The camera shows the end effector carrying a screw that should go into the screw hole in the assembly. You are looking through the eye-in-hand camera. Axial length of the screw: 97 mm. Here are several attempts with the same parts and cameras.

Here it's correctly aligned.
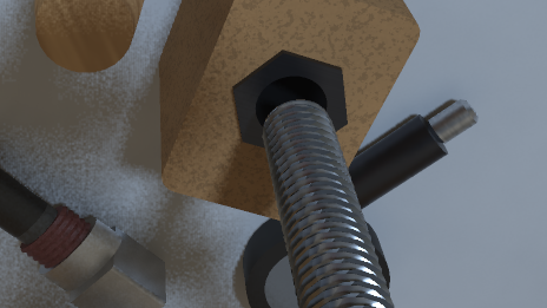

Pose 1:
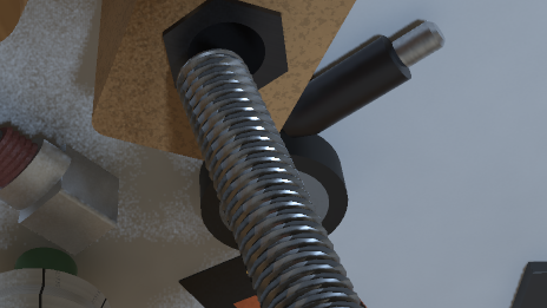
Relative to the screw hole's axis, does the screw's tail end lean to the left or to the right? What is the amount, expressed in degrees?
13° right

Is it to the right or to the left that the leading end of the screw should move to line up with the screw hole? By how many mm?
3.8 mm right

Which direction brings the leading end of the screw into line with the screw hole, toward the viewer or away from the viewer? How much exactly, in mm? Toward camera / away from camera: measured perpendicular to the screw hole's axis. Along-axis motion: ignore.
1.9 mm toward

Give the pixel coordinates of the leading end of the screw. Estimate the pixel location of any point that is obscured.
[210, 75]

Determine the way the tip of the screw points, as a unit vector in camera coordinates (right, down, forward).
[-0.21, -0.67, 0.72]
